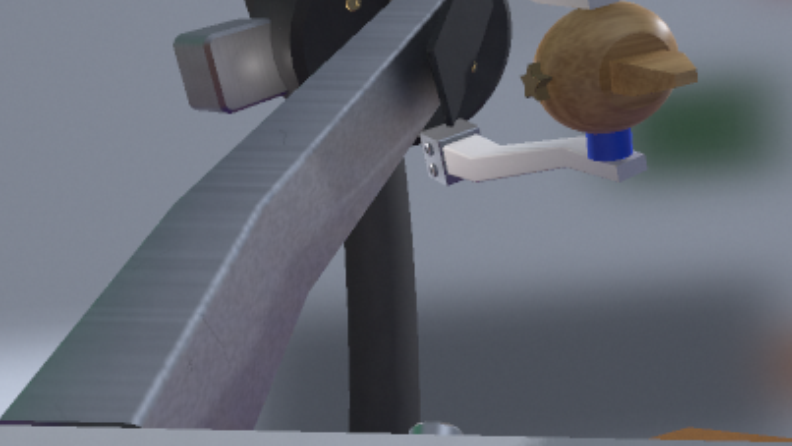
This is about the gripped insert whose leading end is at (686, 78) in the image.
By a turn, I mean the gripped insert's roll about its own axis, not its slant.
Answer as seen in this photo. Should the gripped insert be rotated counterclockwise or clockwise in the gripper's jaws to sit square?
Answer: Counterclockwise
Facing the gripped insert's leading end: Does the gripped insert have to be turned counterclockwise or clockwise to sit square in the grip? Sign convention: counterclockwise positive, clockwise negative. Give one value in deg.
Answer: 6
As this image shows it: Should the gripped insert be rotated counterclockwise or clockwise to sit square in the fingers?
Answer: Counterclockwise
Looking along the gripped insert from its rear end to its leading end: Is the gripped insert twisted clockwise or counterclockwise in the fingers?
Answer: Counterclockwise
